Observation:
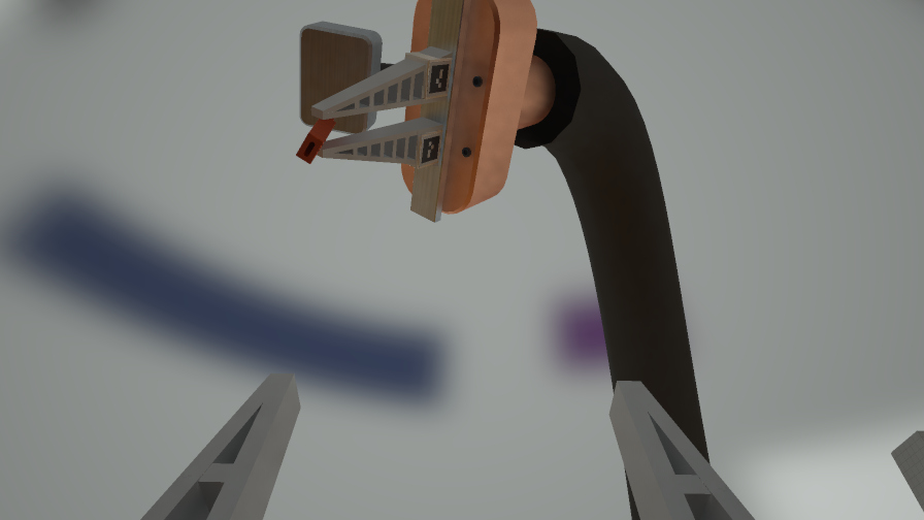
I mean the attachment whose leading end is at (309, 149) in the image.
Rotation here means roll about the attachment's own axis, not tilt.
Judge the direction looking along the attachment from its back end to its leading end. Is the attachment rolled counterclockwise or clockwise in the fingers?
Counterclockwise
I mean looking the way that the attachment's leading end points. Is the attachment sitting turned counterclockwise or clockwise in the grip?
Counterclockwise
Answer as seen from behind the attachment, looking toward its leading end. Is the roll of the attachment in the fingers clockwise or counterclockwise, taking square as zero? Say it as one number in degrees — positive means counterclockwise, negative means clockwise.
28.2
